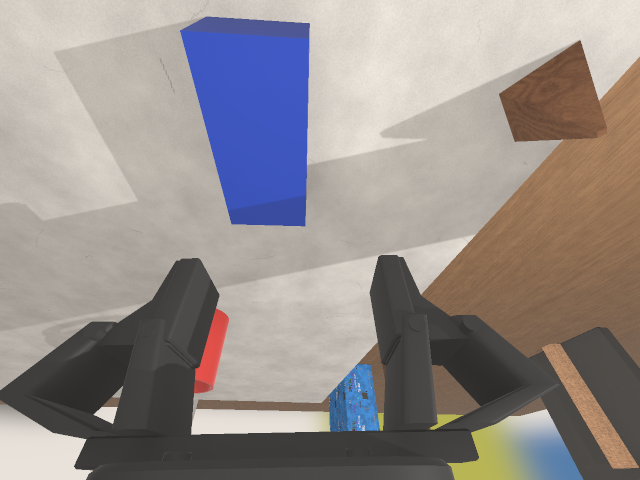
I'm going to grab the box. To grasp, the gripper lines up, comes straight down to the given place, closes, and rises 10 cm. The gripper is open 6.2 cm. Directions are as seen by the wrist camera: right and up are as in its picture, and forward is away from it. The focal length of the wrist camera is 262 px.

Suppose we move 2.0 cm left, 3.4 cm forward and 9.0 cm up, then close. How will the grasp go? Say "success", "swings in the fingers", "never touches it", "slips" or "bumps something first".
success

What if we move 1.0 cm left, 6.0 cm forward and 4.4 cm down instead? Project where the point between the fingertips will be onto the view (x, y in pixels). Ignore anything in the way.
[286, 334]

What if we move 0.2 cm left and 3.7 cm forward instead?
[295, 266]

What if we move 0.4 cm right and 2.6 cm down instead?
[302, 345]

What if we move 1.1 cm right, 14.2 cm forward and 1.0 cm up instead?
[320, 243]

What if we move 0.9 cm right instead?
[315, 276]

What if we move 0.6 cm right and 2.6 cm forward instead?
[309, 268]

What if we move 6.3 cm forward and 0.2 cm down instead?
[303, 265]

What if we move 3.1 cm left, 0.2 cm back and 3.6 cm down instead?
[209, 373]
